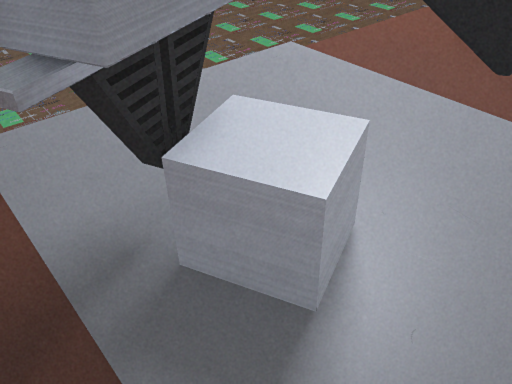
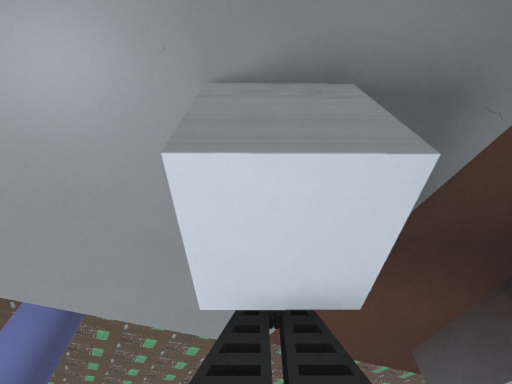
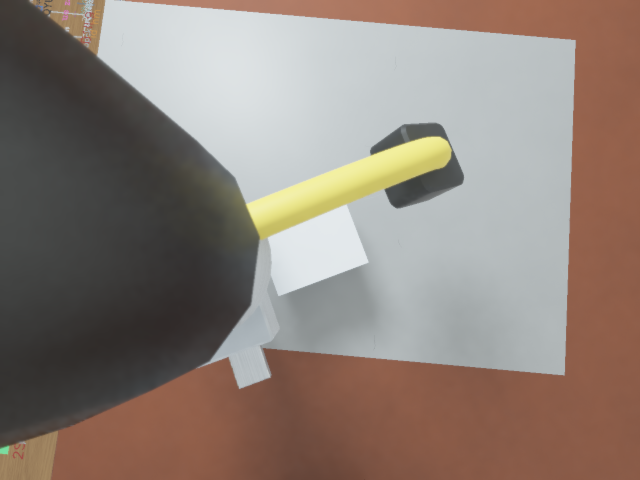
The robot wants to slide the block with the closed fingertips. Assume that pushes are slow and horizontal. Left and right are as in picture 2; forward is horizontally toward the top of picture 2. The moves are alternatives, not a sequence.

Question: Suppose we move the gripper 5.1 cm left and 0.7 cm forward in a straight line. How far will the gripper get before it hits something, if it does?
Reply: All the way

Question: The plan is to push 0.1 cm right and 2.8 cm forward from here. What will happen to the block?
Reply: It slides along with almost no turn.

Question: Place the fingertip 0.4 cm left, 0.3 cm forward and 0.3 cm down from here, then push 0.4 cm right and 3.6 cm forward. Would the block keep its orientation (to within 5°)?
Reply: Yes.

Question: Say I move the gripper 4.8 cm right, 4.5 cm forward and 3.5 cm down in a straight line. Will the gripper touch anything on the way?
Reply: Yes

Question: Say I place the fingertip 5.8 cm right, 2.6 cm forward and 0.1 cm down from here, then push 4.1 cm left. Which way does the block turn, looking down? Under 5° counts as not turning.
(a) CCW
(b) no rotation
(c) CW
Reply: c

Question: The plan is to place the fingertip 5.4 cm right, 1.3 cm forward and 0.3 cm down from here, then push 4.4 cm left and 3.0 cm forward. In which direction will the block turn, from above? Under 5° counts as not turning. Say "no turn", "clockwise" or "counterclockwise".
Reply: clockwise

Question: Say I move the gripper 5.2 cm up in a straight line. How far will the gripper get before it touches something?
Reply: All the way

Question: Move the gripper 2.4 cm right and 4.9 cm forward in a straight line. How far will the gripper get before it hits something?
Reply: About 1.6 cm
